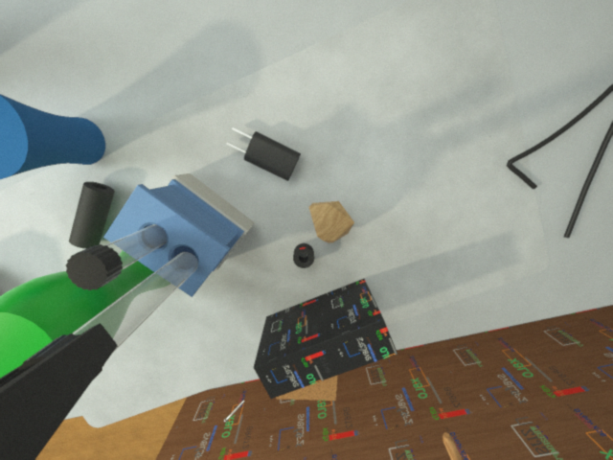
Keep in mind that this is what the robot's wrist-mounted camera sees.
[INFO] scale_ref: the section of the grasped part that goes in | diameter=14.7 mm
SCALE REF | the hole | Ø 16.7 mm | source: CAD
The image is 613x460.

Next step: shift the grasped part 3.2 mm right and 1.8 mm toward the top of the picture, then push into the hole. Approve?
Not yet. That move goes the wrong way. Move the grasped part 3.2 mm left and 1.8 mm toward the top of the picture. Then guide it straight in.
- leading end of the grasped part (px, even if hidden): (187, 262)
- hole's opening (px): (183, 258)
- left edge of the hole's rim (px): (170, 258)
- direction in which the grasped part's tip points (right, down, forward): [0.00, -0.26, 0.96]
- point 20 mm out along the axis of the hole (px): (169, 269)
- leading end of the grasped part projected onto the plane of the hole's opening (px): (188, 261)
